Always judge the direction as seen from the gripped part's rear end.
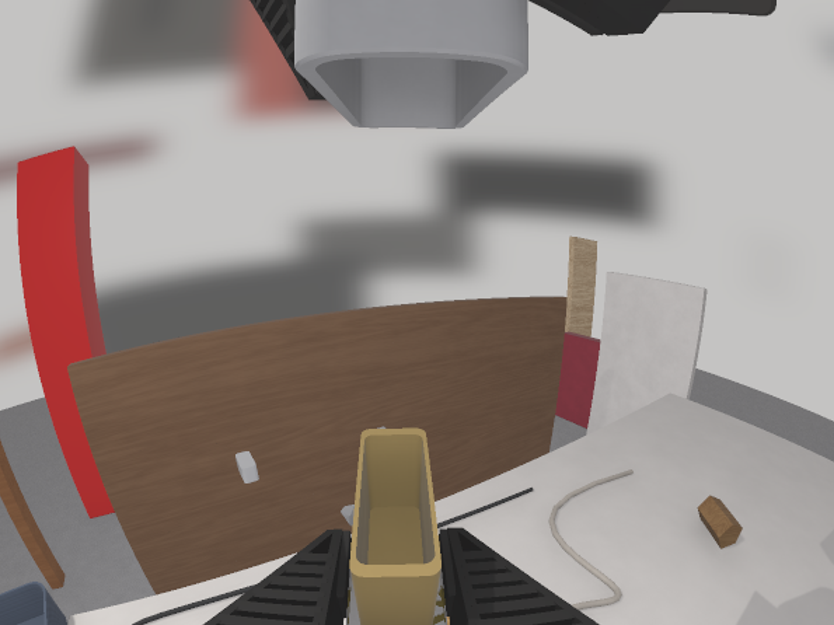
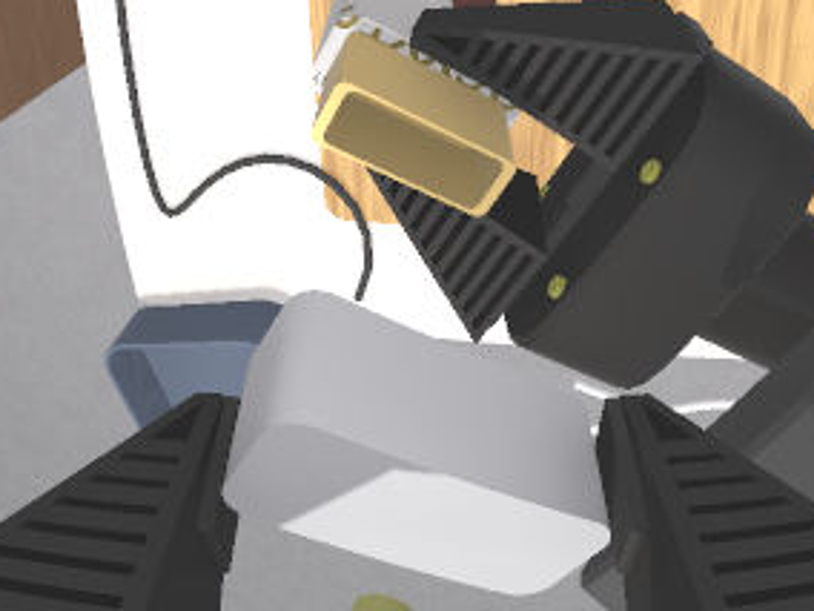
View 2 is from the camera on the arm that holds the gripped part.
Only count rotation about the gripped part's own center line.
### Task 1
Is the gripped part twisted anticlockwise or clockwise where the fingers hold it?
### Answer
Clockwise

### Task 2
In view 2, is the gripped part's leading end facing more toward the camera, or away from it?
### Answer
Away

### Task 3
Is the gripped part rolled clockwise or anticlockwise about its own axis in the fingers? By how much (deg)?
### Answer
Clockwise, 30°
